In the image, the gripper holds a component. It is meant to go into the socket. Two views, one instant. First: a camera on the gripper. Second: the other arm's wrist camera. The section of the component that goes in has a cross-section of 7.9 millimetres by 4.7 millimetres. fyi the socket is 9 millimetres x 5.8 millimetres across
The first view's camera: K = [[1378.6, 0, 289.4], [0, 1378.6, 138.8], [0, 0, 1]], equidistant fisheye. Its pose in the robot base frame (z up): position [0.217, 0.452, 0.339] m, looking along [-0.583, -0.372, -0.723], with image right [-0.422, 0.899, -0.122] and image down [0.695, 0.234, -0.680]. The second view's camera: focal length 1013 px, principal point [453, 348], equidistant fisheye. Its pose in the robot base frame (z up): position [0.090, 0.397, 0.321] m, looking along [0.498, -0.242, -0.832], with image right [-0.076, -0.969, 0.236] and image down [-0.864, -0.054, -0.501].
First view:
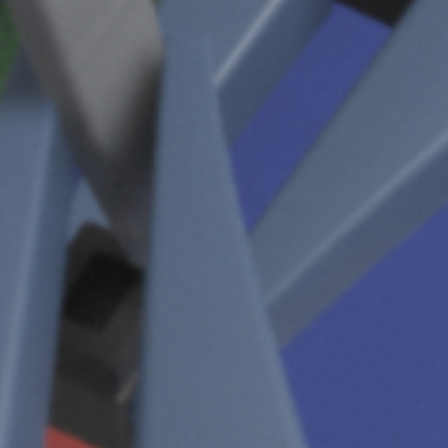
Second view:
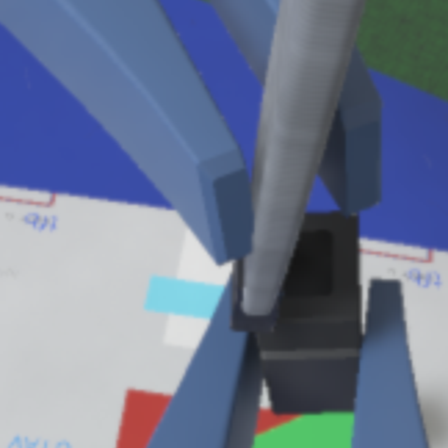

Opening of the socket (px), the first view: [98, 290]
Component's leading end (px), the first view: [174, 262]
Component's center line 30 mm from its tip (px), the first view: [100, 49]
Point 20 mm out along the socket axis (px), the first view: [81, 172]
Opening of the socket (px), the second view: [307, 262]
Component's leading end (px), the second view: [251, 302]
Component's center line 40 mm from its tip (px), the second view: [314, 18]
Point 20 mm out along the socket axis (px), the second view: [296, 141]
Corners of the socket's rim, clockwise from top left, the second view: [282, 231], [332, 229], [333, 295], [280, 297]
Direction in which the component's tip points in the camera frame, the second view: [-0.27, 0.50, 0.82]
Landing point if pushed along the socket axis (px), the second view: [253, 308]
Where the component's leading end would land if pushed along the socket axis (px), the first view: [174, 269]
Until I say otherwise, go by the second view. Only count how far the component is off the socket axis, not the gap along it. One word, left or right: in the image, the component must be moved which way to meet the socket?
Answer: right
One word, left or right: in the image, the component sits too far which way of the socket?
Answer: left
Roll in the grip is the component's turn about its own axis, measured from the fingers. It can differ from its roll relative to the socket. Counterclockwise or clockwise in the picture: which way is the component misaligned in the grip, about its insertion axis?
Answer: clockwise
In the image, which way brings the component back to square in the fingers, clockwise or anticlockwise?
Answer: anticlockwise
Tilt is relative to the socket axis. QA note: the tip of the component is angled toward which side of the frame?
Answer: Left
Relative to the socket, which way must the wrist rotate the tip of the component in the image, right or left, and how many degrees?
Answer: Right, 12 degrees
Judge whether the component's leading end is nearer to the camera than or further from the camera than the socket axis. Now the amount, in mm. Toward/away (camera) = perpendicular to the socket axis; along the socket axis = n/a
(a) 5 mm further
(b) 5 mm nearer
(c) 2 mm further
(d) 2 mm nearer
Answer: b
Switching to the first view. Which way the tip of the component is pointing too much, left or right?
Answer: It points too much to the right.
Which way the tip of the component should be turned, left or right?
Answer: It should be turned to the left.
